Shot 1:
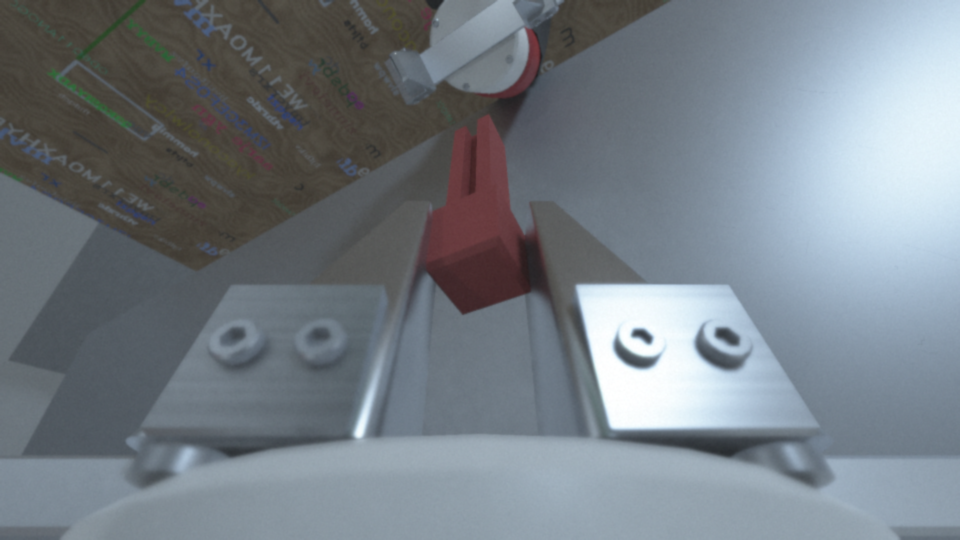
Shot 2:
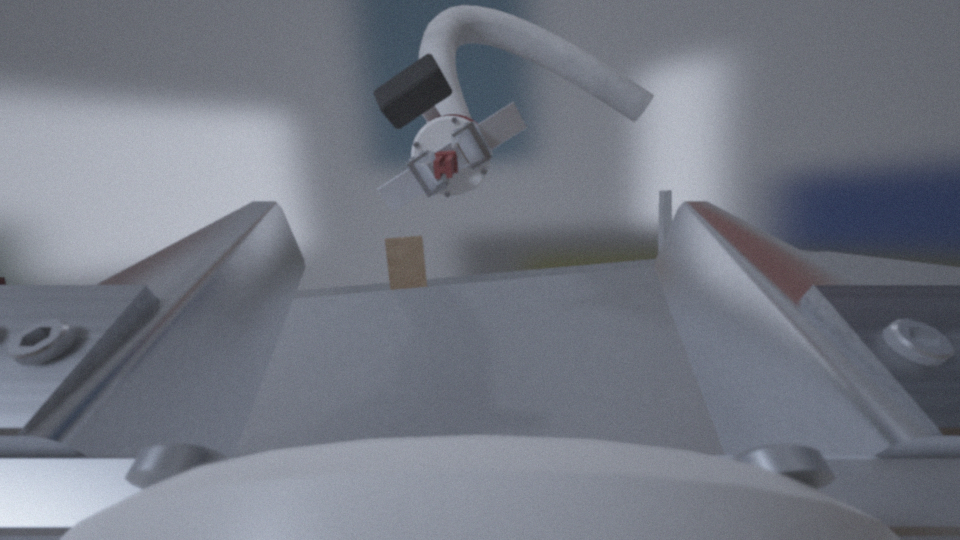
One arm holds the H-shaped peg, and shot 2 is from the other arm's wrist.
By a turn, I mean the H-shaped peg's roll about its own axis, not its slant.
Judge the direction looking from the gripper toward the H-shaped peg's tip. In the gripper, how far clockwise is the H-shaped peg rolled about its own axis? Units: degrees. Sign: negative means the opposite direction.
-27
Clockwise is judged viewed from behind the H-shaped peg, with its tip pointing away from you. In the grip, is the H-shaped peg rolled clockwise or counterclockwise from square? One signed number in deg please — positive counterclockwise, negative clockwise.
27
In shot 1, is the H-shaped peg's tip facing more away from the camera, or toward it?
away
